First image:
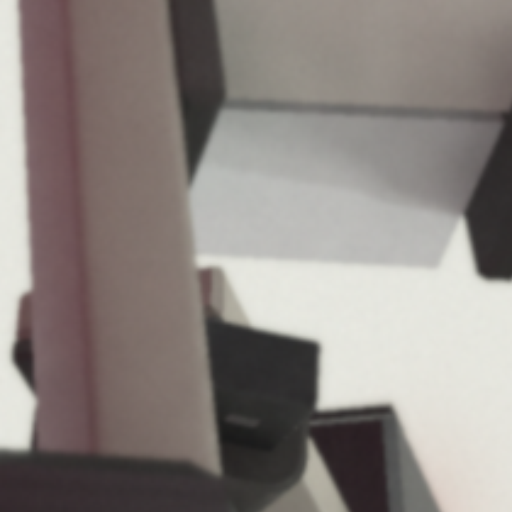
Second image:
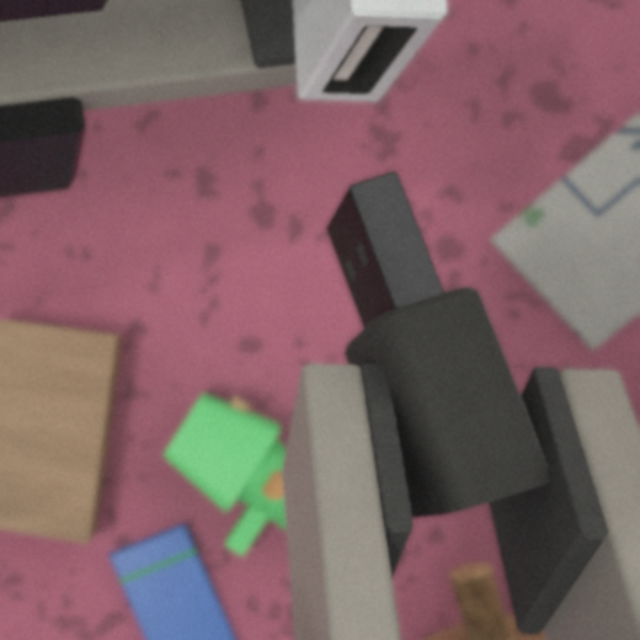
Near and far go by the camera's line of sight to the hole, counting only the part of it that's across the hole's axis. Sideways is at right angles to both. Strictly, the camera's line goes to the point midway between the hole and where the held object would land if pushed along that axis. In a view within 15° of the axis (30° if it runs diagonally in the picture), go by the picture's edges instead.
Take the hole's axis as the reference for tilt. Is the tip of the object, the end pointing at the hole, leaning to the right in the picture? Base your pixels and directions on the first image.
Yes

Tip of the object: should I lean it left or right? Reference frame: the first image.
Left.

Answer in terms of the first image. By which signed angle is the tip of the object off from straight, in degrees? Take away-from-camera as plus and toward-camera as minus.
-16°

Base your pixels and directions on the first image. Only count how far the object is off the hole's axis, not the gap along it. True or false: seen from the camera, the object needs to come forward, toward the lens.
False
